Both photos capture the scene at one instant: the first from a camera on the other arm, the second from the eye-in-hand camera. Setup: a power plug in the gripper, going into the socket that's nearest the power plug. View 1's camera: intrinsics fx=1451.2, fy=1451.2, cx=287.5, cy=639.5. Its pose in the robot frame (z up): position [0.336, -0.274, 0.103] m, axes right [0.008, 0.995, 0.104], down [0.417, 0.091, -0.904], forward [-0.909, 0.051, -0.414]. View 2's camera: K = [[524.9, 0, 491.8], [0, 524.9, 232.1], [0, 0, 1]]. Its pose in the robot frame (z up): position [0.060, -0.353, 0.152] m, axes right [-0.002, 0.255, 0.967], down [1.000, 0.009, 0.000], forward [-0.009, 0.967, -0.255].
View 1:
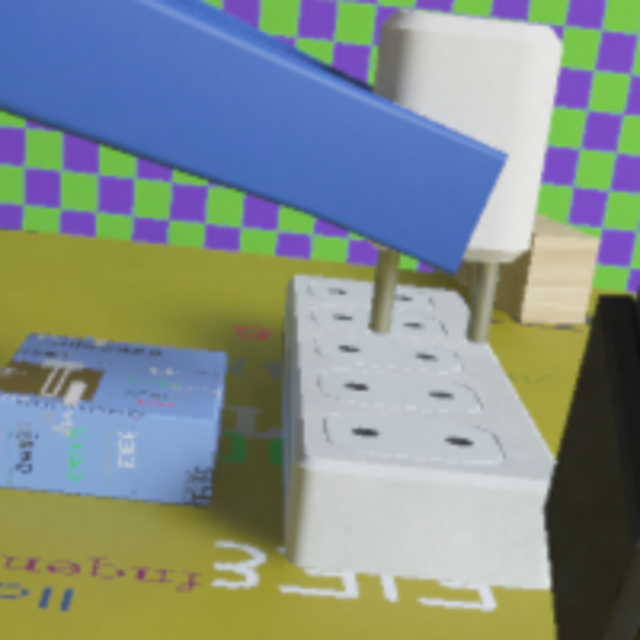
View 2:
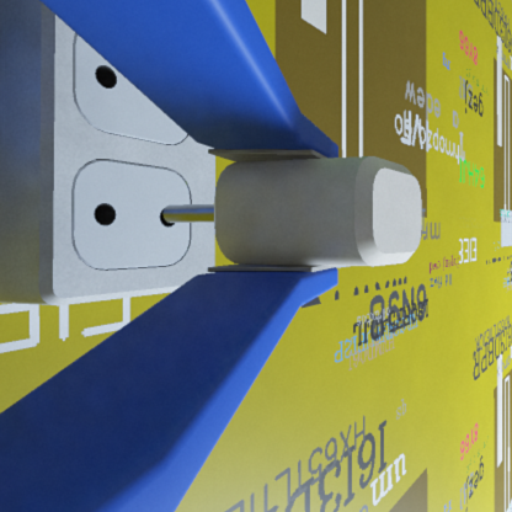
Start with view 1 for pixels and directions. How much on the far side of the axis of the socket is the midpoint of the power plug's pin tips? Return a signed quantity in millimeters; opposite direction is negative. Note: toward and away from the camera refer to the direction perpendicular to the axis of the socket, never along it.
0.0
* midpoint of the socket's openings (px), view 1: (412, 437)
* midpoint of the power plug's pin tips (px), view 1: (427, 337)
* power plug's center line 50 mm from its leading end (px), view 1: (466, 62)
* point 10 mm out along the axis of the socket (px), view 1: (419, 388)
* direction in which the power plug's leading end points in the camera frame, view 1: [-0.10, 0.91, 0.41]
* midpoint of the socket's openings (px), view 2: (138, 215)
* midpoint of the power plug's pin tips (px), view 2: (199, 215)
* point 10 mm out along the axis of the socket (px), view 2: (168, 215)
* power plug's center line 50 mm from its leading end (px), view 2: (371, 212)
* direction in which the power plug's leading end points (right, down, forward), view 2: [-0.97, 0.00, 0.26]
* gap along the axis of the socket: 20.2 mm
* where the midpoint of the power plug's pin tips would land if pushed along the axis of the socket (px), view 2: (139, 216)
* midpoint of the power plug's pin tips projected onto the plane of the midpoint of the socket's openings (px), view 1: (412, 437)
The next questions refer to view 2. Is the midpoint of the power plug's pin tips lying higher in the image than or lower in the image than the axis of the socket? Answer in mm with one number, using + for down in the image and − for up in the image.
0.0
